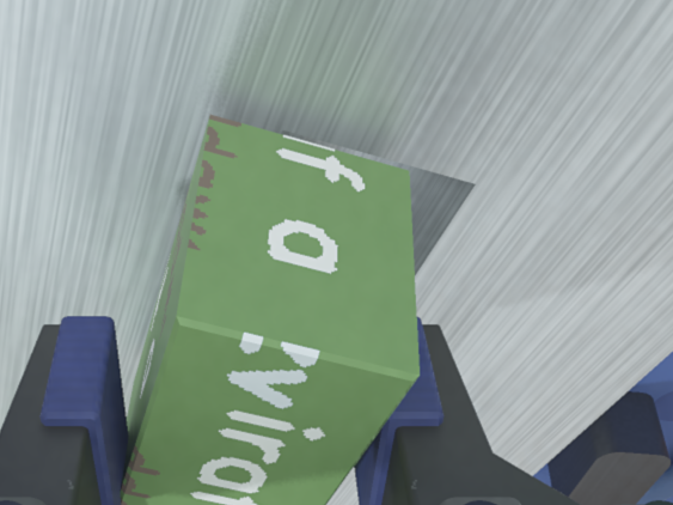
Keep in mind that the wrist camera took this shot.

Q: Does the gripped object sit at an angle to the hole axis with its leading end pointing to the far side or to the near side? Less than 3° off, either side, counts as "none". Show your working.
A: If it were straight, the gripped object would be seen about 47° from end-on
It's seen about 46° from end-on
Its tail end leans 47 - 46 = 1° to the near side, so its leading end points to the far side
Answer: none
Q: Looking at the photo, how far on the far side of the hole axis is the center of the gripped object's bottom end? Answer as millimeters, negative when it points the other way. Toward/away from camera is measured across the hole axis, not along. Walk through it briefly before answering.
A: Leading end at [250, 289], hole at [306, 298]
Gap along the axis ≈ 2.6 mm
Pushed straight in, it lands at [251, 274]
Its miss has a component of 23.4 px to the near side
Scale that way ≈ 5.35 px/mm
Offset = 23.4 / 5.35 = 4.4 mm
Answer: -4.4
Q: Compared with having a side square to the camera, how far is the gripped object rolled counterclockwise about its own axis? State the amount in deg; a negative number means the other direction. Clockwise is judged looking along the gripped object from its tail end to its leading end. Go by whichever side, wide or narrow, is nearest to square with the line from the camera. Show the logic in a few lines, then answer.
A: Across its leading end, its midline runs from [169, 268] to [329, 309]
Square to the camera, that would run from [167, 280] to [333, 297]
So it's rolled about 12° clockwise
Answer: -12
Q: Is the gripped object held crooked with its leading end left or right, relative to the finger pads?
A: Right
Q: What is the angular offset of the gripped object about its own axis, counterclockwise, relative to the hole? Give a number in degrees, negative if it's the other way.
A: 1
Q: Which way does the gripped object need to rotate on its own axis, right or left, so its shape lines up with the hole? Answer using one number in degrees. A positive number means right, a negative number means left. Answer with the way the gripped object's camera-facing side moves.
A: 1
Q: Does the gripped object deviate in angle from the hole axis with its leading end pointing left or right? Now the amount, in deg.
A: Right, 2°
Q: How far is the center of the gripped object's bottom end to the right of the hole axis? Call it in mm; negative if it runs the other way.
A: -7.2
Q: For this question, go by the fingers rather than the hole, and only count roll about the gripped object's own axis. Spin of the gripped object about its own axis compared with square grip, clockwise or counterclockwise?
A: Clockwise
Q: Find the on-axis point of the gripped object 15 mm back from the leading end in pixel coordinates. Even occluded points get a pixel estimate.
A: [241, 382]
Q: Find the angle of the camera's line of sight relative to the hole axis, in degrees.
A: 47°
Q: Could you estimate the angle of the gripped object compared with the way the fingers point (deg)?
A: 10°
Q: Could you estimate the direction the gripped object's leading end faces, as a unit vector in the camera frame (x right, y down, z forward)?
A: [0.08, -0.81, 0.59]
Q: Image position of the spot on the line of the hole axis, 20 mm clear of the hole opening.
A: [306, 423]
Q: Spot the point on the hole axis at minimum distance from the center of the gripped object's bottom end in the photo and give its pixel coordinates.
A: [306, 313]
